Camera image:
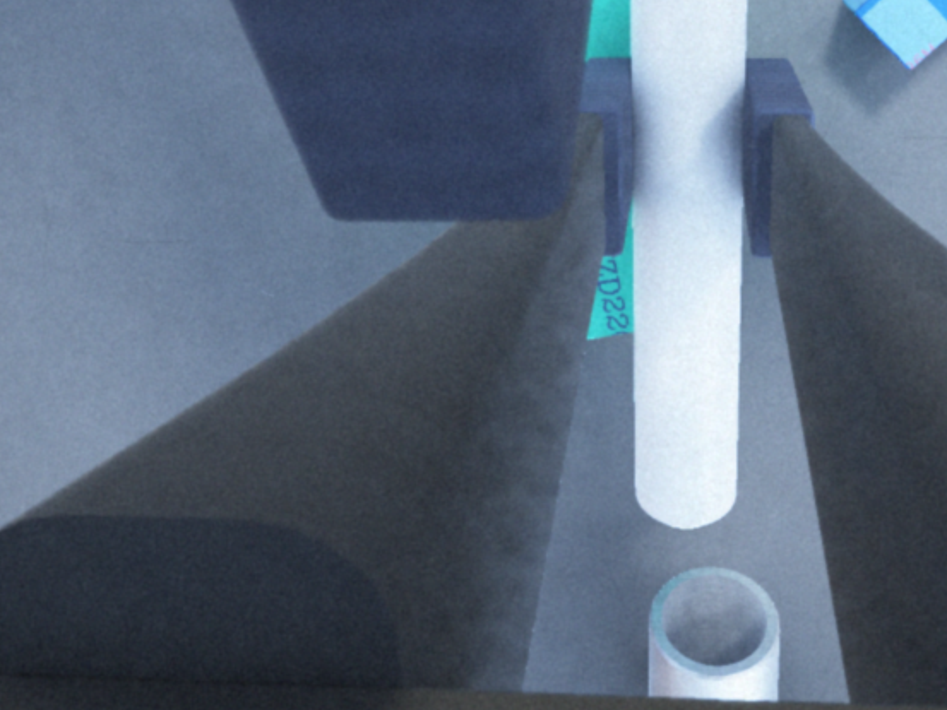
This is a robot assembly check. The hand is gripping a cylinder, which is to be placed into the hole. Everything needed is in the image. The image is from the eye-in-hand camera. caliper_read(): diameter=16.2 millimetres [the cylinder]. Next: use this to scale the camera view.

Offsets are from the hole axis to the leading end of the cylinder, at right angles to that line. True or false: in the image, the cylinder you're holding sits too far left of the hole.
True
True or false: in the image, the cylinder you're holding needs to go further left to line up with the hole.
False
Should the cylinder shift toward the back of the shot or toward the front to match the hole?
Toward the front
